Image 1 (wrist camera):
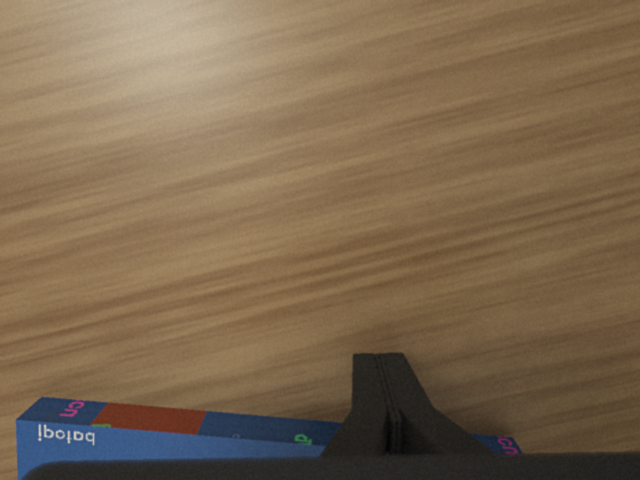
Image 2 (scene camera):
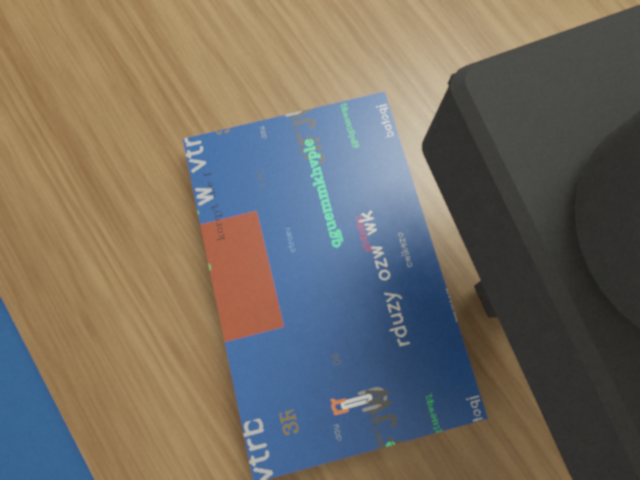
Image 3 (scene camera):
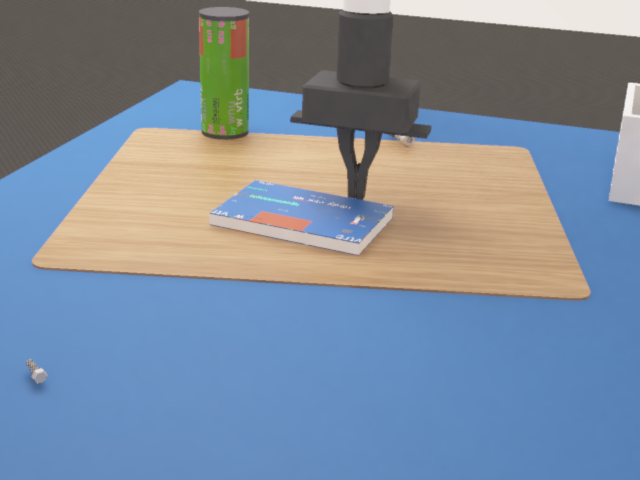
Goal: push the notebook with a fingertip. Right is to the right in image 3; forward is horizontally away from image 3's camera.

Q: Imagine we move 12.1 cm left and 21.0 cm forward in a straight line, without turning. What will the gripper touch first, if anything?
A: The can
